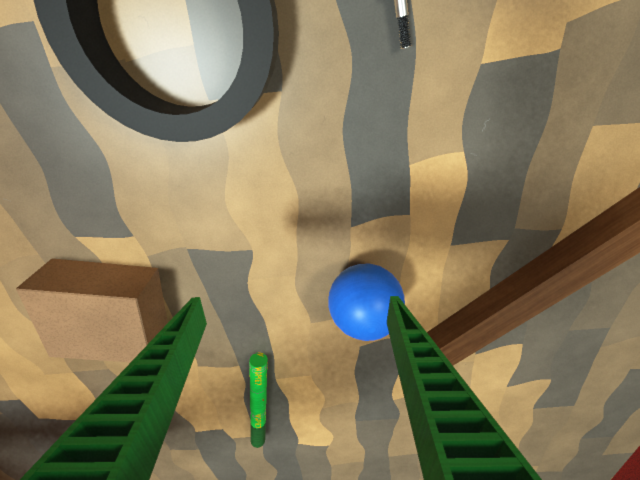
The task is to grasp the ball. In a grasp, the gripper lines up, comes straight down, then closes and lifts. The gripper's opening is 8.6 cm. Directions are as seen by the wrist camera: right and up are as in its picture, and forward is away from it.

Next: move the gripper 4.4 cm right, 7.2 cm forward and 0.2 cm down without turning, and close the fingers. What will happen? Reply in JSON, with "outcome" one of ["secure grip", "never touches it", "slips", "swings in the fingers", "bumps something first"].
{"outcome": "secure grip"}
